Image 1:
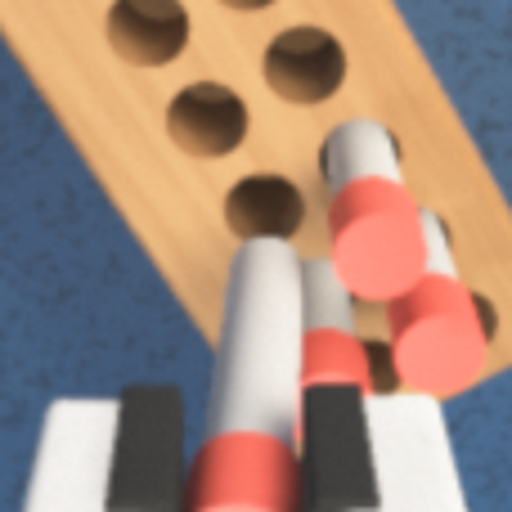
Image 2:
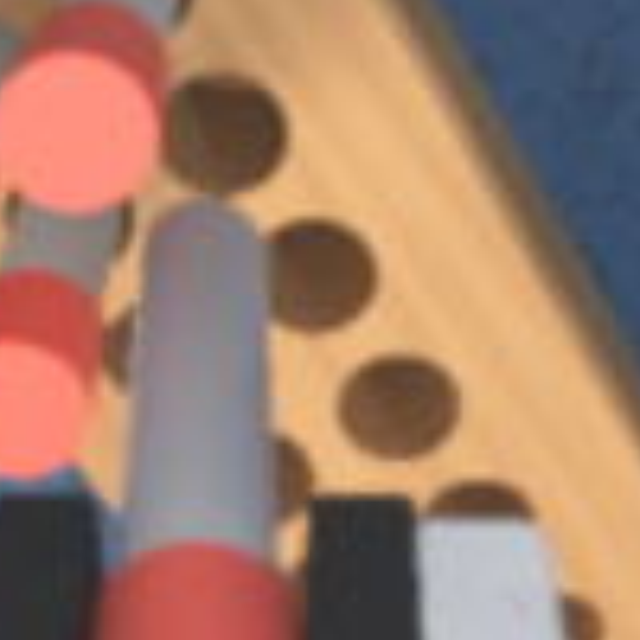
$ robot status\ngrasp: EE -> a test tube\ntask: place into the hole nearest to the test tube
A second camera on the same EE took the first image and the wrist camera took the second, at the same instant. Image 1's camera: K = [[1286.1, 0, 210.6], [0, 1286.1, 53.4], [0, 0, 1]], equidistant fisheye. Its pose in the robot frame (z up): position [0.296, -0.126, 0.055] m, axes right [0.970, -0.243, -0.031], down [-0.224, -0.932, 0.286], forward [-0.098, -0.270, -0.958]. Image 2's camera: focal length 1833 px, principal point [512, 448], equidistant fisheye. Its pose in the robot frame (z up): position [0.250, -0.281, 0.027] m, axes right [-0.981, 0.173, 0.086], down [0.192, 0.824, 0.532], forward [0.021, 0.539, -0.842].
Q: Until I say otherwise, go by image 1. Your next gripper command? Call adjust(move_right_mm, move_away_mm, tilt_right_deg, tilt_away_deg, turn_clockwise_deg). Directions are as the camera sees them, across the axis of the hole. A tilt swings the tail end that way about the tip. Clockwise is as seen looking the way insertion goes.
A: adjust(-0.3, 1.0, 3, 0, 0)
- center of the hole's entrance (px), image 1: [263, 209]
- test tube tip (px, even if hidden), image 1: [266, 267]
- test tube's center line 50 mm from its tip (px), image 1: [249, 450]
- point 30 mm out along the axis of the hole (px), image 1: [265, 289]
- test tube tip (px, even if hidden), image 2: [203, 248]
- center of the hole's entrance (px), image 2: [221, 135]
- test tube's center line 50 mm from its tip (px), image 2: [197, 572]
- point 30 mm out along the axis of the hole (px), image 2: [202, 265]
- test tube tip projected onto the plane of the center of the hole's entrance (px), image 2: [218, 144]
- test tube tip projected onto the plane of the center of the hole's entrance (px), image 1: [265, 204]
